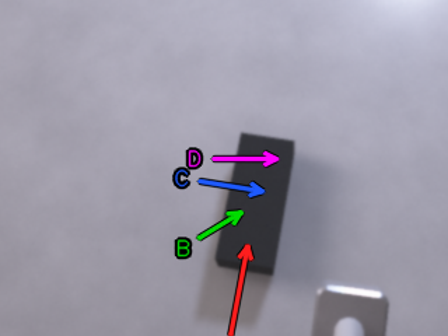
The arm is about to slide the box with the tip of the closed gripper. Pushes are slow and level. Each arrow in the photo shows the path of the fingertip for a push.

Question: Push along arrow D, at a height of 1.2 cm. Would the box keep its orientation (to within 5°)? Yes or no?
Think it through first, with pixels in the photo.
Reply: The push goes from [213, 158] to [276, 159].
In the photo, it goes mostly right.
The center of mass is at [256, 202].
The push's line passes above the center of mass.
Pushing right, above the center of mass, turns it clockwise.
Answer: No
